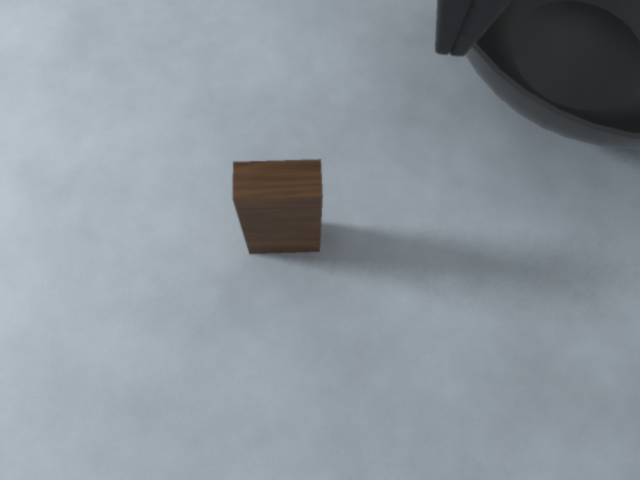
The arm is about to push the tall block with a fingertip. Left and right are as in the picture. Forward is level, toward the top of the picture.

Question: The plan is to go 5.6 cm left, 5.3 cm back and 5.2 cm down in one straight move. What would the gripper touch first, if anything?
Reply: Nothing
